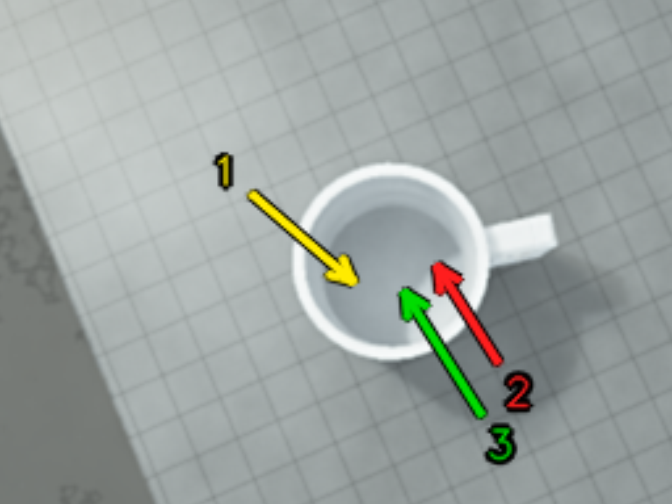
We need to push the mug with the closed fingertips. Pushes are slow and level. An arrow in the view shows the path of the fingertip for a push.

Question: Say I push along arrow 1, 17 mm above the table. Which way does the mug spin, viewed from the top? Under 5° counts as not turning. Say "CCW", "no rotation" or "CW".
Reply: CCW
